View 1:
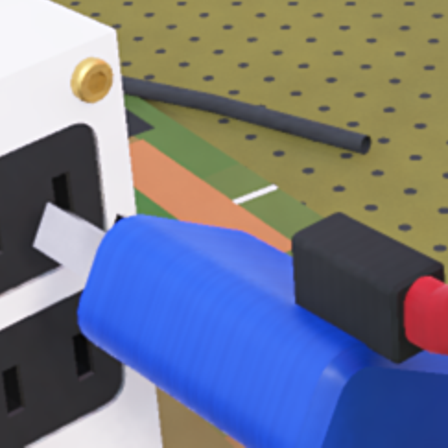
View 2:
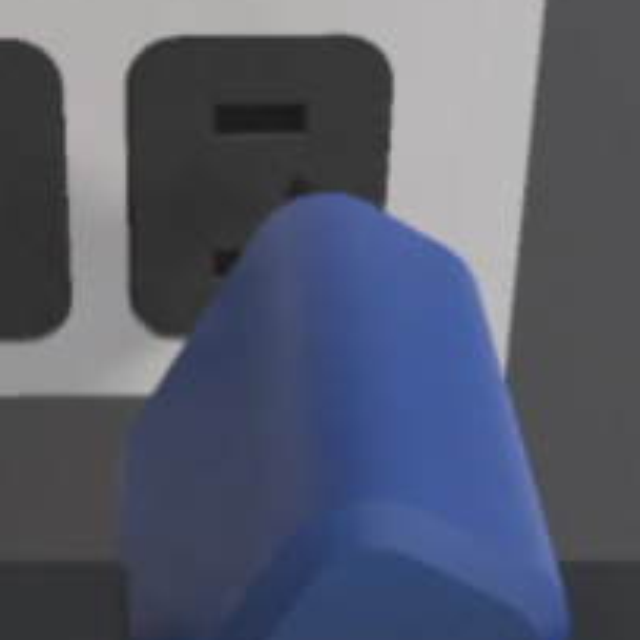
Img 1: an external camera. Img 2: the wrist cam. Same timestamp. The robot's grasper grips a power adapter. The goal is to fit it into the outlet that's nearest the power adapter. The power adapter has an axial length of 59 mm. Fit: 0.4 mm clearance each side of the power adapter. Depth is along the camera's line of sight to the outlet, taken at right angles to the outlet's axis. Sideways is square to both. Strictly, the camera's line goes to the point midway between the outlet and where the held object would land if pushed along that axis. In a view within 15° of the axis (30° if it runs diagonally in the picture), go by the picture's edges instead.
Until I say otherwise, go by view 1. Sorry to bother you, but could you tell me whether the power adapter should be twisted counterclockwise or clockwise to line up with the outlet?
Counterclockwise
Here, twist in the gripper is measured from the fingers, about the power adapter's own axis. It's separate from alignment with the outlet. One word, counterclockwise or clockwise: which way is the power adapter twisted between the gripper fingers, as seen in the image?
clockwise
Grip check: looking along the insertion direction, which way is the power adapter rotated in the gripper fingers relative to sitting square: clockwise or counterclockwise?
Clockwise
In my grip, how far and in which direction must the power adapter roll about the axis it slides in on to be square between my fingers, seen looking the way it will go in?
30° counterclockwise
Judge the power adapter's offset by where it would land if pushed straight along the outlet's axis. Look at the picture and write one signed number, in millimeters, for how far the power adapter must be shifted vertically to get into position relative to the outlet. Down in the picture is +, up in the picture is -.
+2 mm
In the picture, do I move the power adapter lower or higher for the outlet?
Move it lower in the picture.
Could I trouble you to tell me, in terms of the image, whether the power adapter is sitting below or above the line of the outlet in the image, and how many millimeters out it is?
Above, 2 mm
